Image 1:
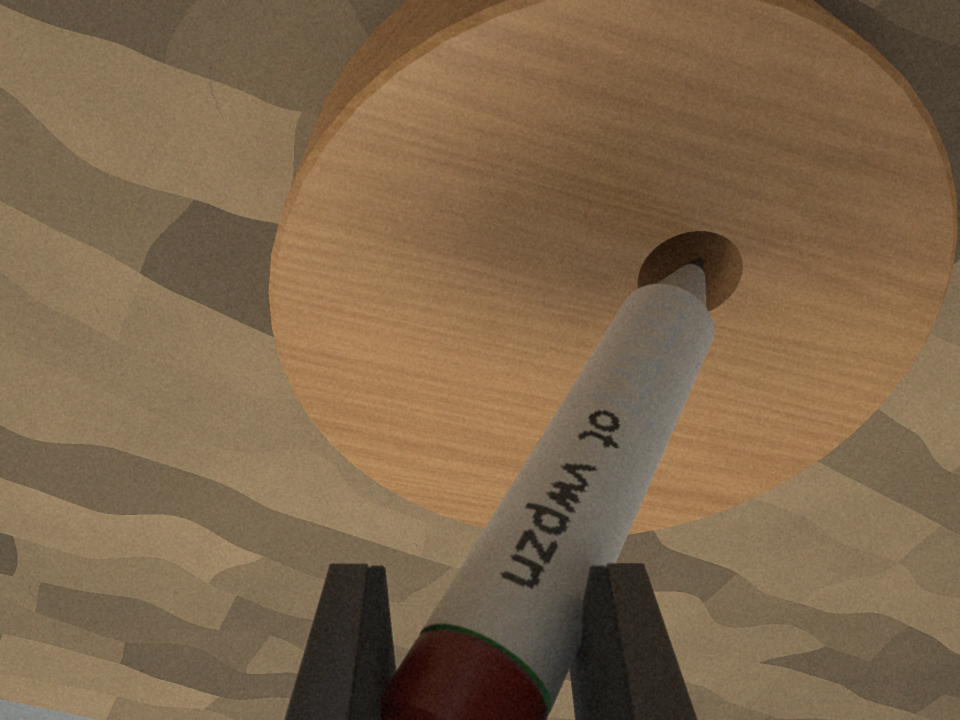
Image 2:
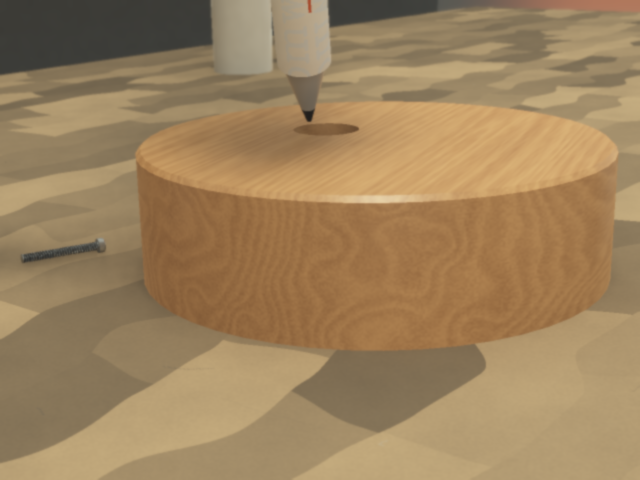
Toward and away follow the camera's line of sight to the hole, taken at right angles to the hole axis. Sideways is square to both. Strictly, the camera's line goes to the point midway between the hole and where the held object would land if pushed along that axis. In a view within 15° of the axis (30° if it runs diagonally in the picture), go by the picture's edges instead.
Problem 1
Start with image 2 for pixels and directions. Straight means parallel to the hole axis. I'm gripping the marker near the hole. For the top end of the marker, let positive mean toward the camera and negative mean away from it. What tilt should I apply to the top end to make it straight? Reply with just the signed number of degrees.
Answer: -27.8
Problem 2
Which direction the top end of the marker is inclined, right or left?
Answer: It is inclined to the left.
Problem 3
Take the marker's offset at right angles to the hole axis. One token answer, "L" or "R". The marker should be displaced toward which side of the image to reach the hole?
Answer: R
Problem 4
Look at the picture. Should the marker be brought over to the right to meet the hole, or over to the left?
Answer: right
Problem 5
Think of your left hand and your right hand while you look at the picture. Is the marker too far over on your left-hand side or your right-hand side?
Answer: It's too far over on the left-hand side.
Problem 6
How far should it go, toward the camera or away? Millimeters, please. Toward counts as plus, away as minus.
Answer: +0.9 mm
